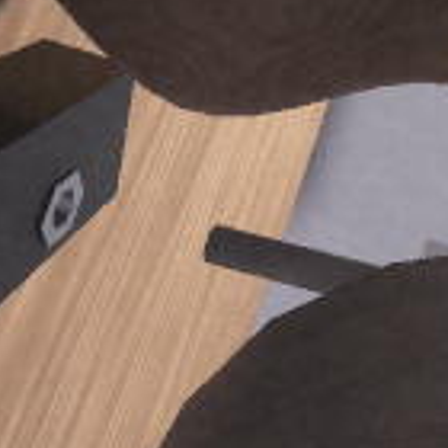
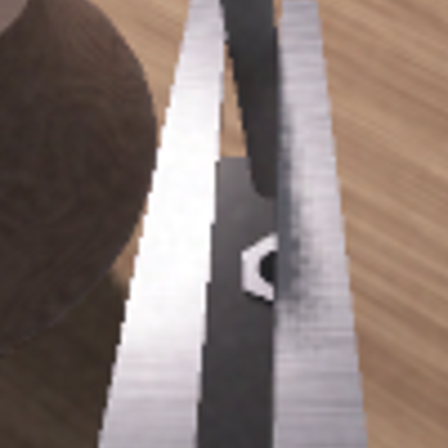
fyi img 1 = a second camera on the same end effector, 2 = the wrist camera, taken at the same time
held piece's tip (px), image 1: (212, 243)
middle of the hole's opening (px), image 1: (63, 208)
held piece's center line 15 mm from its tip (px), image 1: (280, 261)
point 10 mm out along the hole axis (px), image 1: (109, 222)
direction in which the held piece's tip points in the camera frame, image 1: [-0.96, -0.22, 0.16]
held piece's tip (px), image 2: (273, 180)
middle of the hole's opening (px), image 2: (277, 268)
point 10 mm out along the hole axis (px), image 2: (279, 242)
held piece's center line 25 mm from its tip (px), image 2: (263, 113)
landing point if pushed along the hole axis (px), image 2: (266, 267)
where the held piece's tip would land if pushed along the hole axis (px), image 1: (65, 198)
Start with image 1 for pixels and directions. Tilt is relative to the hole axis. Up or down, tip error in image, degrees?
Down 2°
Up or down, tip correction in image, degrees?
Up 2°
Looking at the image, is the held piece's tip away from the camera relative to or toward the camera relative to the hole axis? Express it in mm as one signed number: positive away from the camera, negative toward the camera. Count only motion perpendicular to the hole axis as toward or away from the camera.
-1
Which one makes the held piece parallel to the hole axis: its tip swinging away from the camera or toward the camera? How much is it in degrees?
10° toward
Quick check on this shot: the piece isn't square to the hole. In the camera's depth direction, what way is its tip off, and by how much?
Away from the camera, 10°
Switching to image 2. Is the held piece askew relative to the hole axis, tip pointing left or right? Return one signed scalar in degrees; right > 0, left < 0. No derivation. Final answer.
6
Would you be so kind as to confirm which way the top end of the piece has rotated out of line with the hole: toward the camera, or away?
Toward
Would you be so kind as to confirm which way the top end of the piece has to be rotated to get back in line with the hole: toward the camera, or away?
Away
